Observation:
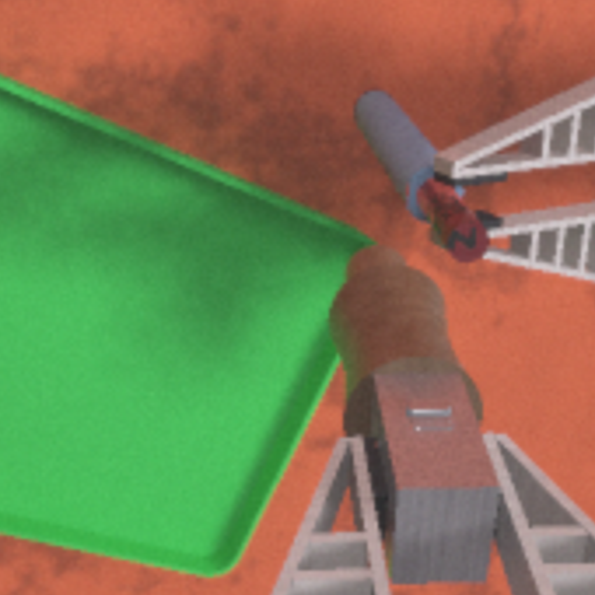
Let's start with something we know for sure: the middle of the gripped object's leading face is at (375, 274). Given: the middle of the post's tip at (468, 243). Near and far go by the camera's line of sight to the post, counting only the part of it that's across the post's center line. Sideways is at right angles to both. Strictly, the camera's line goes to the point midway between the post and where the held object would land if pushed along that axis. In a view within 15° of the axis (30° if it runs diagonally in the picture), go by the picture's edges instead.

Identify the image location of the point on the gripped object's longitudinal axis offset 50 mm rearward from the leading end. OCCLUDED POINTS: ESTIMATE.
(409, 404)
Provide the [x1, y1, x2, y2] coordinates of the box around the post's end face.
[447, 222, 489, 263]
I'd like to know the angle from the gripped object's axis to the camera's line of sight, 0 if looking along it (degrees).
25°
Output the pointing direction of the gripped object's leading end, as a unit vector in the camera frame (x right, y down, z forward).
[-0.02, -0.58, 0.82]
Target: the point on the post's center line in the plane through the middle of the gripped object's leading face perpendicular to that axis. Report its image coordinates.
(469, 244)
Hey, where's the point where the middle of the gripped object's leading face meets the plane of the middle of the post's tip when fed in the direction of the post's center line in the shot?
(375, 273)
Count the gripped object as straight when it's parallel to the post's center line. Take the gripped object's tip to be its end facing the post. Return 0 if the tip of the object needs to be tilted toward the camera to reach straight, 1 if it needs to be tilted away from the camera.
1
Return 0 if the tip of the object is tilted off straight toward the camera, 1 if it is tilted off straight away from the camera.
0
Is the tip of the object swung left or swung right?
It's swung right.
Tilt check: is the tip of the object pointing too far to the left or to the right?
right
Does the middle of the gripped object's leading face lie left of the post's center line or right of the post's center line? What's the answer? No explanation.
left
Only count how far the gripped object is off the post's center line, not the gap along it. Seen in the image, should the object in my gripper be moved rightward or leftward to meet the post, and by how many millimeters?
Rightward, 18.8 mm
